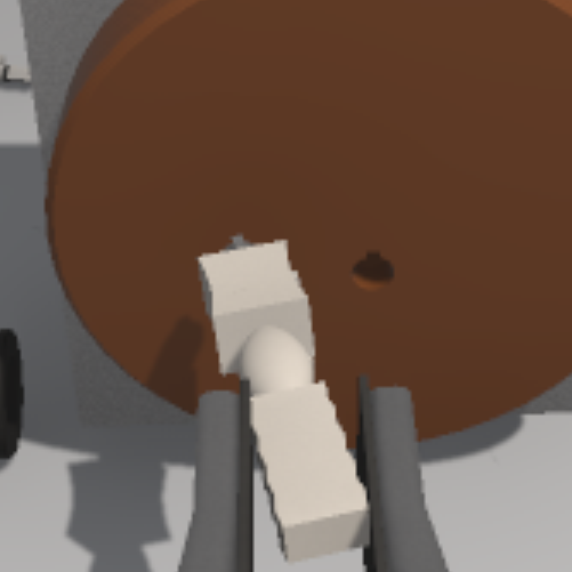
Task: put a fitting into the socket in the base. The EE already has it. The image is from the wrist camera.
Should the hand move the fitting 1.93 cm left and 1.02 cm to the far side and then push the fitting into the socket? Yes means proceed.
No. That move goes the wrong way. Swing the fitting's rear end 10° left and 10° to the far side, pivoting on its tip. Turn it 5° clockwise, as seen from its rear end. Shift the fitting 1.93 cm right and 1.02 cm to the far side. Then guide it straight in.
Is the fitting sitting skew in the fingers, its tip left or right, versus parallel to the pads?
left
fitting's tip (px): (239, 257)
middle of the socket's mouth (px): (372, 273)
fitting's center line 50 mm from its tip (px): (309, 477)
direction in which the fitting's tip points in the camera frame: [-0.21, -0.41, 0.89]
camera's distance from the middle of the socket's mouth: 20.1 cm
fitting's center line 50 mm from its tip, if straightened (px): (235, 542)
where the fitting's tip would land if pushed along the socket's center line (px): (240, 226)
